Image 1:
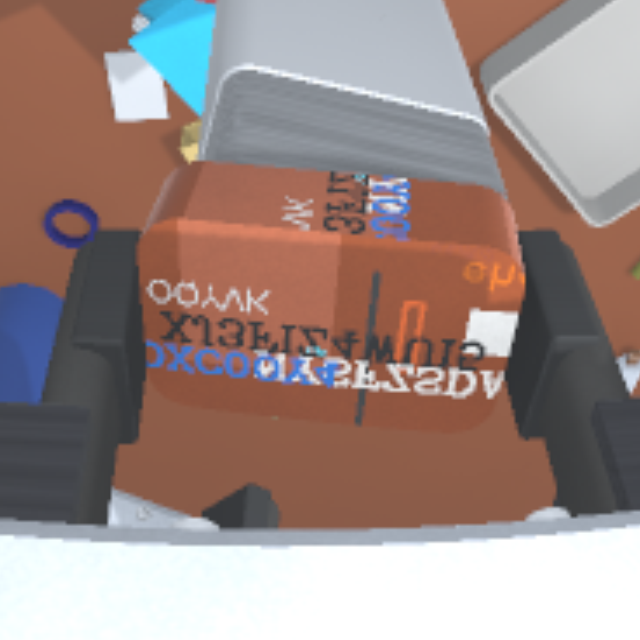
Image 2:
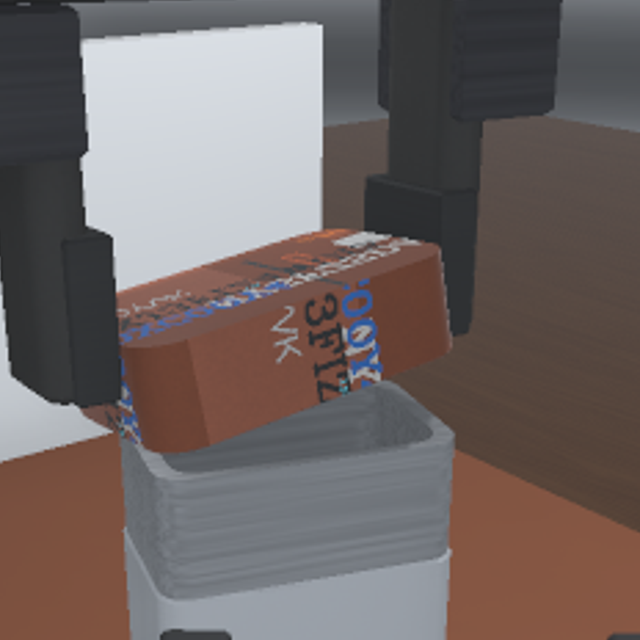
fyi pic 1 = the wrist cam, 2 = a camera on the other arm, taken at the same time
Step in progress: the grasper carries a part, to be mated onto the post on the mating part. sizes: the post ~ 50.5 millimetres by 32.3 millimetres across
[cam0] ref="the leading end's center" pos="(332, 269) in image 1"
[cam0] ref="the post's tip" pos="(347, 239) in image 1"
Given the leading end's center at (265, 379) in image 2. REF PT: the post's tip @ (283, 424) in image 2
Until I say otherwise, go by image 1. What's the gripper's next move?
Tilt the part's rear end 6° right and 7° to the far side, pivoting on its leading end. Roll it 13° clockwise, as seen from its rear end. Move the part 2.7 mm right and 1.2 mm to the far side. Then slide it straight on.
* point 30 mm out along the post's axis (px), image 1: (358, 377)
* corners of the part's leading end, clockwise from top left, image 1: (161, 156), (521, 187), (482, 367), (170, 337)
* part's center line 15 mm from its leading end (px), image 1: (325, 330)
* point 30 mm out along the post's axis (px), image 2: (282, 244)
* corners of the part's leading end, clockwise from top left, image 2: (68, 409), (341, 314), (470, 347), (168, 462)
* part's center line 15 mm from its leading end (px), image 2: (249, 289)
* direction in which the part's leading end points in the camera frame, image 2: [0.17, 0.88, 0.44]
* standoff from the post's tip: 8.3 mm
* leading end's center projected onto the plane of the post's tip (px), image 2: (266, 426)
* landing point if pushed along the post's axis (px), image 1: (330, 235)

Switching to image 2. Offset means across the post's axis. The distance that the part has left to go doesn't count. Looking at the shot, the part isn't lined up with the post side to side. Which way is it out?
Left

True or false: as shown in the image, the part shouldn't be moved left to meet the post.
True
